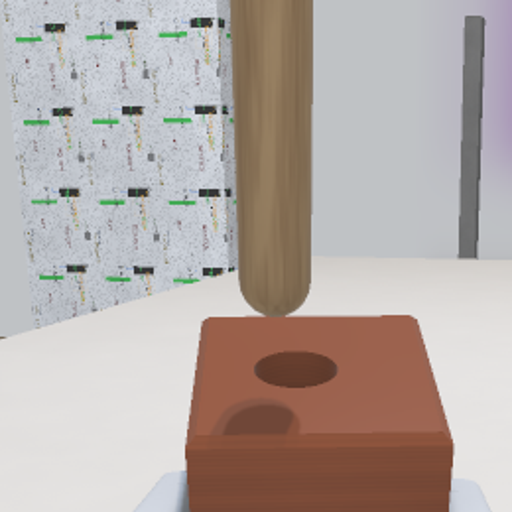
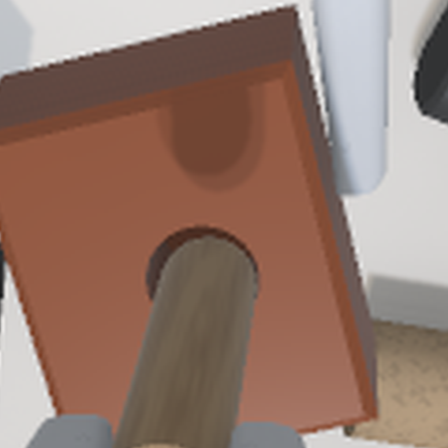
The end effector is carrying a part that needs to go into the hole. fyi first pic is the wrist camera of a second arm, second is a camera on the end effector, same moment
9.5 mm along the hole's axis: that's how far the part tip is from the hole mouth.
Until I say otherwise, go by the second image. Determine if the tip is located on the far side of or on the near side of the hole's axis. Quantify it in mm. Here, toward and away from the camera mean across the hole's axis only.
near side, 4.7 mm

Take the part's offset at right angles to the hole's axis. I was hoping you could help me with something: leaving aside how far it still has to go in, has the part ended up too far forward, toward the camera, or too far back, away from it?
forward

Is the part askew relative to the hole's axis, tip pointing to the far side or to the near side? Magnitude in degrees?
far side, 1.0°

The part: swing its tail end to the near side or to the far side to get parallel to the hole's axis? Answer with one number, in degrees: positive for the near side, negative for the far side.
-1.0
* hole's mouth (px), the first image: (295,368)
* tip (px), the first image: (275,313)
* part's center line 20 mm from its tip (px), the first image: (273,147)
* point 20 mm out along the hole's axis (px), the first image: (294,218)
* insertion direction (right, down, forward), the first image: [-0.02, 0.83, 0.55]
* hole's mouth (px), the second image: (202,280)
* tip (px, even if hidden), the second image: (211,270)
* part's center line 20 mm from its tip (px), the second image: (194,350)
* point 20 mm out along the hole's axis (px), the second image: (189,361)
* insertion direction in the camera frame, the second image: [0.05, -0.45, 0.89]
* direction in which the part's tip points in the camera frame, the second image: [0.06, -0.43, 0.90]
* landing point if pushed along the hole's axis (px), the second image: (217,236)
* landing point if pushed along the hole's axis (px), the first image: (276,383)
